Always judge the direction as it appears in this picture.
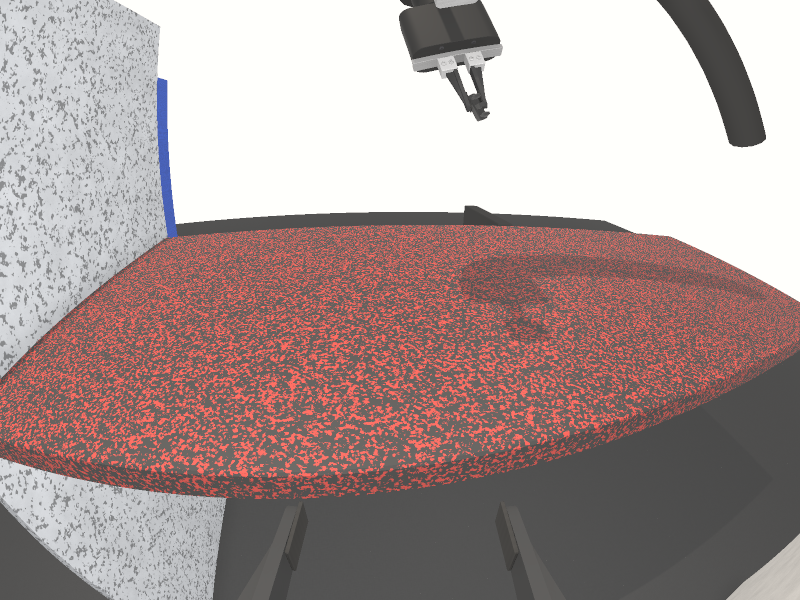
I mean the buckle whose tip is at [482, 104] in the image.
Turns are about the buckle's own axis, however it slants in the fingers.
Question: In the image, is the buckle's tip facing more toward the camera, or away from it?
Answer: toward
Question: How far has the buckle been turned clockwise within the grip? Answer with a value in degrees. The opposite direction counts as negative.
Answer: -13
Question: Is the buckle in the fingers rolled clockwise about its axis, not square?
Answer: no
